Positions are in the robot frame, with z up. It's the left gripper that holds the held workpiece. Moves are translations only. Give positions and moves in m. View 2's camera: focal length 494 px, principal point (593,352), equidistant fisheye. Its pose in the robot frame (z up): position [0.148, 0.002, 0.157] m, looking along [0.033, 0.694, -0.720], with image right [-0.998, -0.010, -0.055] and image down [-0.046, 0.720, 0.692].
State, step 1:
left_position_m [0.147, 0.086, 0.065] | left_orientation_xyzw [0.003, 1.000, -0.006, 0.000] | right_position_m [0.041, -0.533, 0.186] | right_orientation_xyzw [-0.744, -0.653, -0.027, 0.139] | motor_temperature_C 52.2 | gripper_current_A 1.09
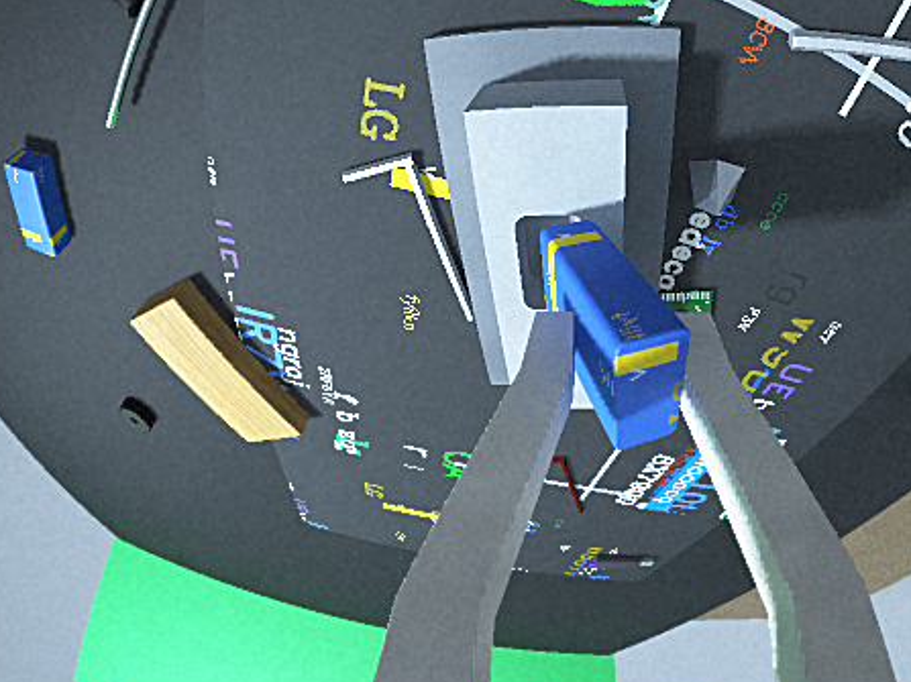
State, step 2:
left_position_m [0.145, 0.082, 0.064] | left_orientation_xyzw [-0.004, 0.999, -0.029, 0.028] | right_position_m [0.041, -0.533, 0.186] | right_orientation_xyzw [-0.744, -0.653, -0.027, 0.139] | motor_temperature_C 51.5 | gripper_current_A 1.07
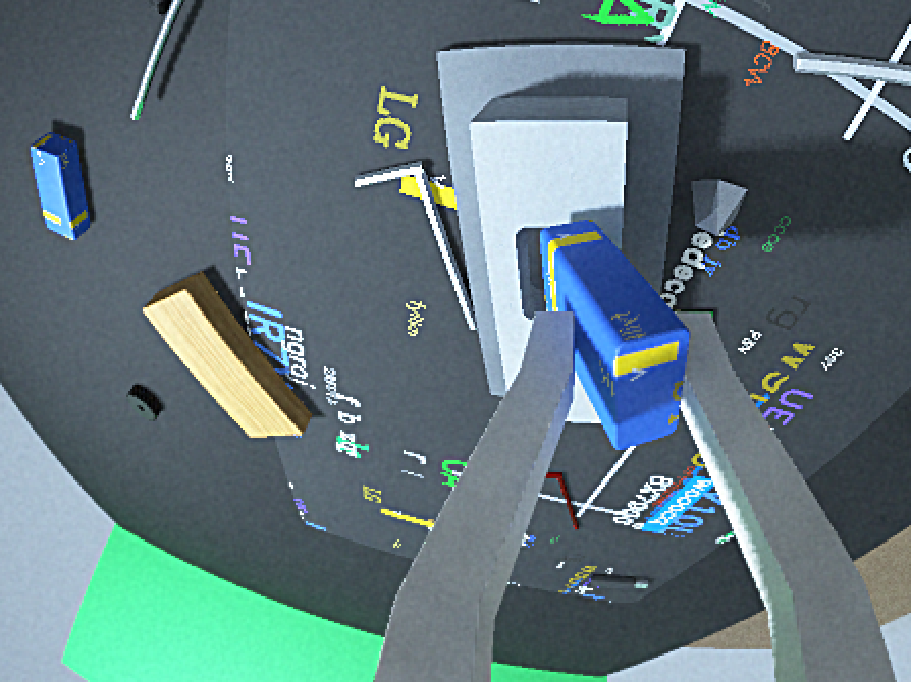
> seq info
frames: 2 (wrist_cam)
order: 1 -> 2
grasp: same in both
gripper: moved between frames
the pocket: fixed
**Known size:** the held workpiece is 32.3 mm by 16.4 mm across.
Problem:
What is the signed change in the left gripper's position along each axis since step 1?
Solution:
[-0.002, -0.004, -0.001]
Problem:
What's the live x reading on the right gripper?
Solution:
0.041
